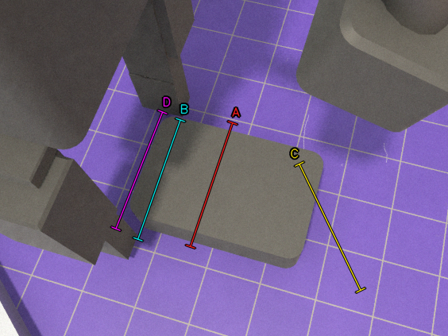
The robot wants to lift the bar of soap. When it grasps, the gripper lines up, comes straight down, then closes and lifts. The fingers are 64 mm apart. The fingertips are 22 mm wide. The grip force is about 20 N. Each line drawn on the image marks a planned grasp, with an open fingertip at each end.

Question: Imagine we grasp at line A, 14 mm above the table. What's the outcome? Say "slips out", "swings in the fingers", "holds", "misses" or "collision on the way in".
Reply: holds
